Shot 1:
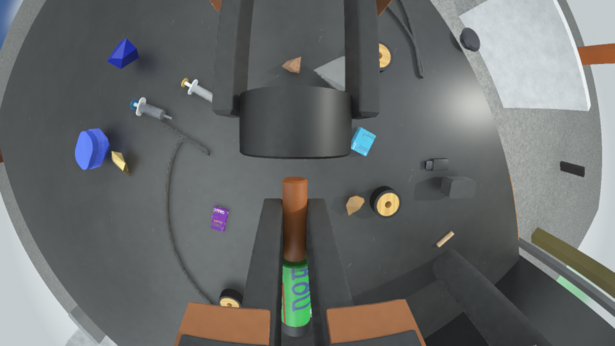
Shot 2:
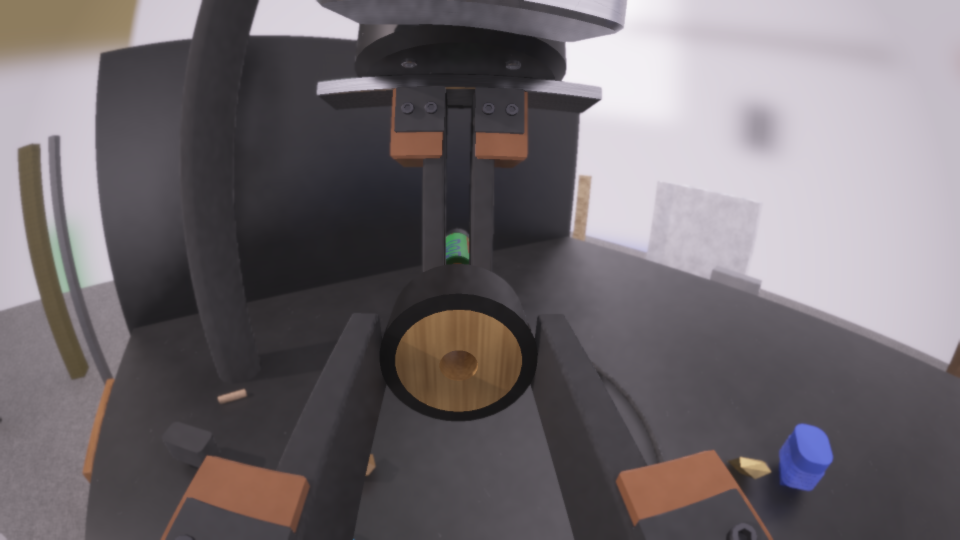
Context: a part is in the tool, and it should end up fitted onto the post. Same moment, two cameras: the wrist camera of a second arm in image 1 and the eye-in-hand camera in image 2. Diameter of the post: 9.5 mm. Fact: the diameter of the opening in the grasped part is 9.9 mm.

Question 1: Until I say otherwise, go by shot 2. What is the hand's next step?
It's lined up and straight, so slide it straight on.
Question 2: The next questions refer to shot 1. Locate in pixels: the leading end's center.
[295, 152]
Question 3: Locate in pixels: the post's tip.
[294, 178]
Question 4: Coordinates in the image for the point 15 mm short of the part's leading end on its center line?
[295, 112]
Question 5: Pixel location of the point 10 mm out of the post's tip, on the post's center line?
[295, 152]
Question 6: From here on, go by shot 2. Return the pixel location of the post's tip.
[457, 310]
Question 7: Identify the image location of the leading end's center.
[457, 325]
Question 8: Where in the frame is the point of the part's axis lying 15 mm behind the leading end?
[458, 353]
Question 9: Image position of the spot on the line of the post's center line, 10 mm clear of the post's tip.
[457, 325]
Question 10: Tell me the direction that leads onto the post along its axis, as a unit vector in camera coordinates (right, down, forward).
[-0.06, -0.35, 0.93]
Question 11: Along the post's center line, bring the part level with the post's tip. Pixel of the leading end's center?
[457, 310]
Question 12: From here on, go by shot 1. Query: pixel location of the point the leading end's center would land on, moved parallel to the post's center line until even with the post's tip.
[294, 178]
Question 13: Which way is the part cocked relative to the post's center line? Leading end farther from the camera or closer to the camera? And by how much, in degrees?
0 degrees
